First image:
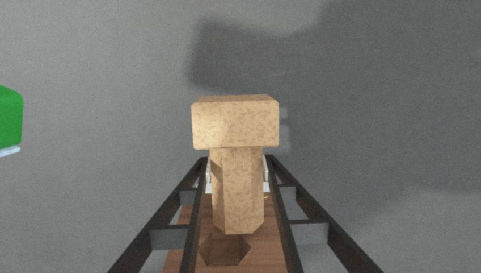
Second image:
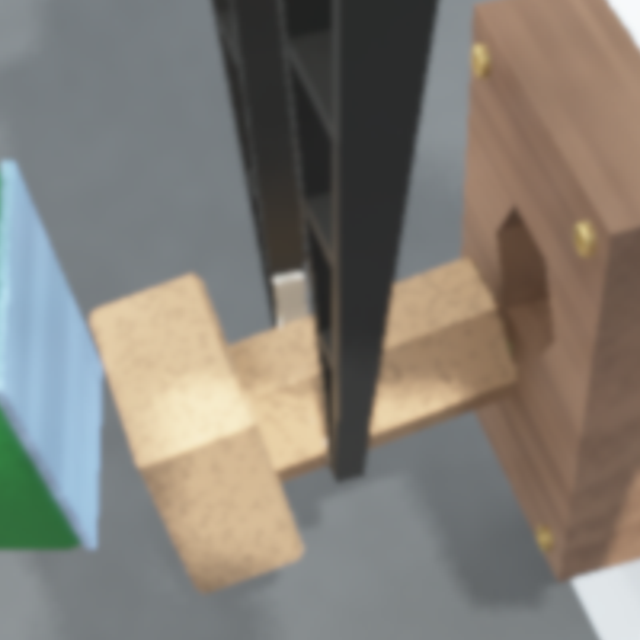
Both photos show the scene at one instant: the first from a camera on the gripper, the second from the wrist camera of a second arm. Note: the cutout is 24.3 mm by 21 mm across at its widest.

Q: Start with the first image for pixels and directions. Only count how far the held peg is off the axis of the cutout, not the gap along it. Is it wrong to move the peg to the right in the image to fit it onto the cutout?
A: Yes
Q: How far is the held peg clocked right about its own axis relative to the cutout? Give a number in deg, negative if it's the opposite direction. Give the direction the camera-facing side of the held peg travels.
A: 2
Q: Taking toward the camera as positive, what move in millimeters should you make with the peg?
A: 14 mm
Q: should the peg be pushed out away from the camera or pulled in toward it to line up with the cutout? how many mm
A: pulled in toward the camera, 14 mm
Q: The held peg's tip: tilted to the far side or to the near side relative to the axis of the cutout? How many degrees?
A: Near side, 9°
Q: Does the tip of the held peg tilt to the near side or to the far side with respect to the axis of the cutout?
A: Near side
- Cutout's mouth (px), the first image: (223, 247)
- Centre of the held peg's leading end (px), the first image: (238, 223)
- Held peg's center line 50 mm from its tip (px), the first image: (235, 119)
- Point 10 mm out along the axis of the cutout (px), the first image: (222, 228)
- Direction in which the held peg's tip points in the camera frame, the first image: [0.03, 0.98, 0.21]
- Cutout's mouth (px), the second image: (524, 285)
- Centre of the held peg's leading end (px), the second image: (493, 326)
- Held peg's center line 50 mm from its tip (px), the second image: (198, 437)
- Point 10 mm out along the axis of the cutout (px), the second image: (462, 301)
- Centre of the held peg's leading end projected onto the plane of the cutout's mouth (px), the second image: (503, 324)
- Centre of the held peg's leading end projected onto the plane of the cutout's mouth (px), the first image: (238, 226)
